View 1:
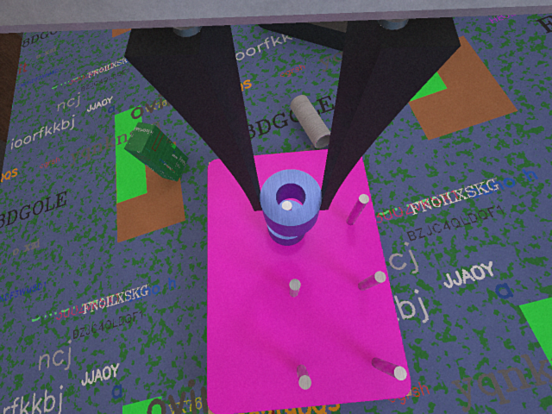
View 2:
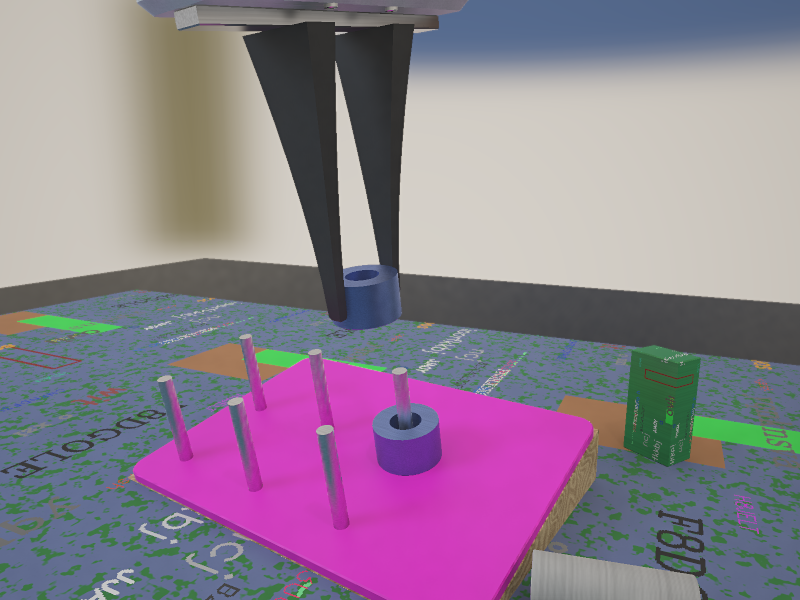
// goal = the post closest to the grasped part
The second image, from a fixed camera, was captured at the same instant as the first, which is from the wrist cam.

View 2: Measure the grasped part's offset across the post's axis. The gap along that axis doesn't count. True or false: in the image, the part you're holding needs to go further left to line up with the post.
False

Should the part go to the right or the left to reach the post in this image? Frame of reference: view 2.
The right

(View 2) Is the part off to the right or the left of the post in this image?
The left

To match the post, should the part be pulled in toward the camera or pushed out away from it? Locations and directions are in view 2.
Pulled in

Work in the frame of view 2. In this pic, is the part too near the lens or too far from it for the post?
Too far

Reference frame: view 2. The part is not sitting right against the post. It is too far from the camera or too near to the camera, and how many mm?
Too far from the camera, by 8.1 mm.
